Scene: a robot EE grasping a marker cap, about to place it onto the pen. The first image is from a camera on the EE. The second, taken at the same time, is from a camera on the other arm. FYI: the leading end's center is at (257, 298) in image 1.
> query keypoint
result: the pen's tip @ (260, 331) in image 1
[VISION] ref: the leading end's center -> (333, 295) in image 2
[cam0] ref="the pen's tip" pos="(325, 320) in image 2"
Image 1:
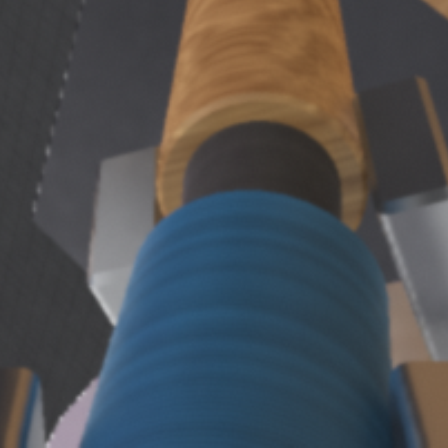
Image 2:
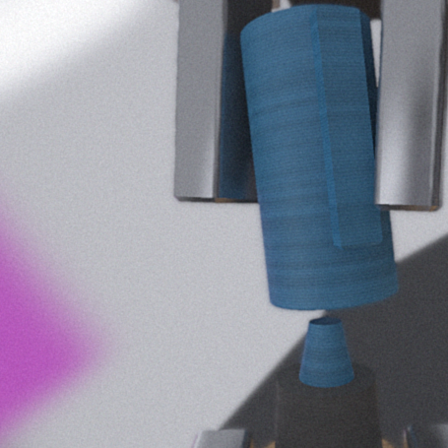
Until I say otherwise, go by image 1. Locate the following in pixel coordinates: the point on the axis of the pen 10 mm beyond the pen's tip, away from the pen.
(259, 431)

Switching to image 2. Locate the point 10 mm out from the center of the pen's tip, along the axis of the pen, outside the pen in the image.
(323, 249)

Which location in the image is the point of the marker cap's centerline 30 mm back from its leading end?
(312, 96)

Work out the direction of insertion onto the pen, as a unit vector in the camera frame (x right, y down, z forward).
[0.03, 1.00, 0.03]

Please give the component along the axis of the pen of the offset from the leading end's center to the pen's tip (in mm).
2.5 mm

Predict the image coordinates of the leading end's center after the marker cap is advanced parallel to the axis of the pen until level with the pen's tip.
(334, 312)

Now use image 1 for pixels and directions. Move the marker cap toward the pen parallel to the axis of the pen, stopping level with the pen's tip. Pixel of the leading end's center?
(258, 276)

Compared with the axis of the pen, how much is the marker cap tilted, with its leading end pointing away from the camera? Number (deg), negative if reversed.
-1

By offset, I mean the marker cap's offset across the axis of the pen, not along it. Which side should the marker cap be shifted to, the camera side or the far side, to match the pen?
The far side, 5.2 mm.

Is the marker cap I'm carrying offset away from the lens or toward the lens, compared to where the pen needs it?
It's offset toward the lens.

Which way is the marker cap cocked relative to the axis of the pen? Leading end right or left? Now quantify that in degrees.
right, 4°

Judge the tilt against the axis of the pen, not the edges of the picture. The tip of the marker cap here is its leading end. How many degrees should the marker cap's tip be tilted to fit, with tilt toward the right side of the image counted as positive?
-4°
